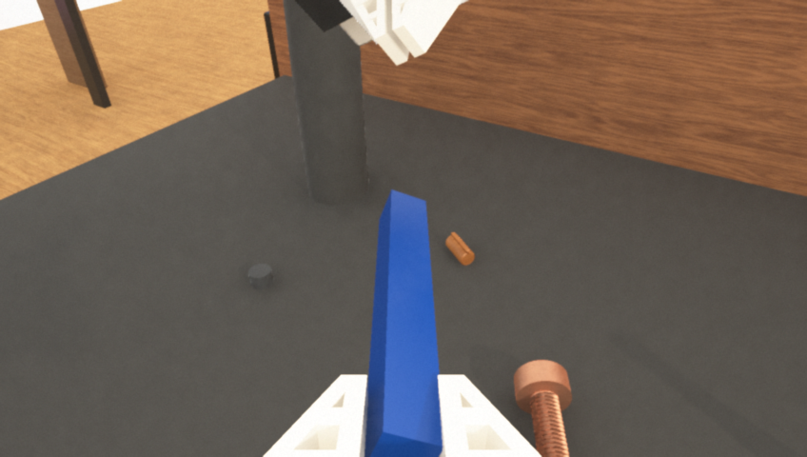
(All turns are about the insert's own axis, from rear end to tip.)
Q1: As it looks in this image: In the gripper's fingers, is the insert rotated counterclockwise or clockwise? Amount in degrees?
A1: clockwise, 21°
